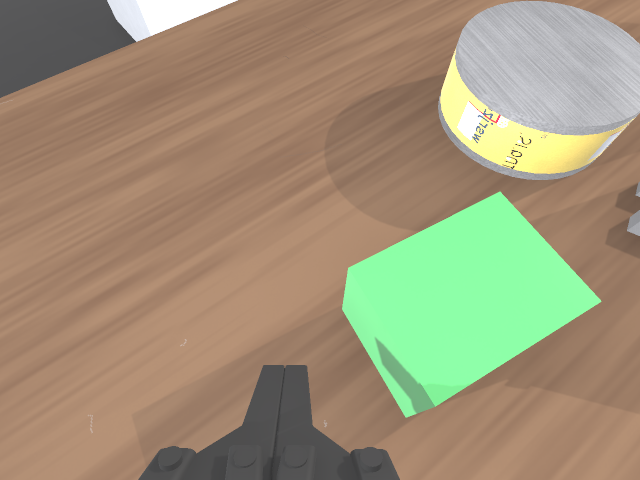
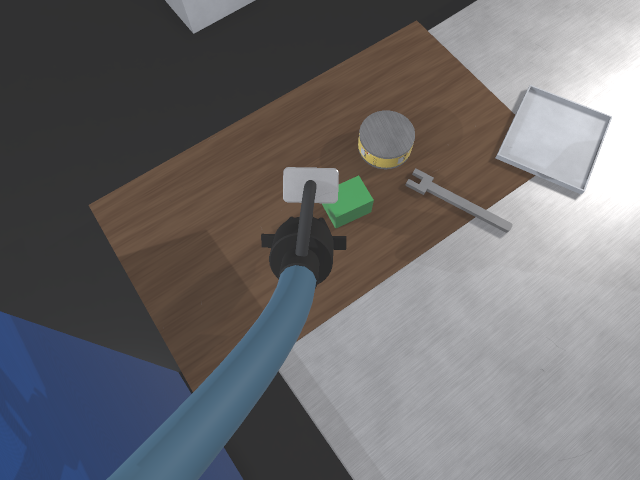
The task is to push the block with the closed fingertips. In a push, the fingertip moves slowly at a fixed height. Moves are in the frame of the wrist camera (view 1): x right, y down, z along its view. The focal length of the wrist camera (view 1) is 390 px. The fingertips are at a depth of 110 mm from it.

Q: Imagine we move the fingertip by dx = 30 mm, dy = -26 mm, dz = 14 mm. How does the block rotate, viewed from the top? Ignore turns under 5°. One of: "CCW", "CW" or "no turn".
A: CW

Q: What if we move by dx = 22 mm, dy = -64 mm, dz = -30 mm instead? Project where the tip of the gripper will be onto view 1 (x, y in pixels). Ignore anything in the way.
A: [378, 127]

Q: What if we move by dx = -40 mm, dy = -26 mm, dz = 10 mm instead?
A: [158, 285]

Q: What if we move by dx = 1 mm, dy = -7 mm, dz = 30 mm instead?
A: [295, 332]
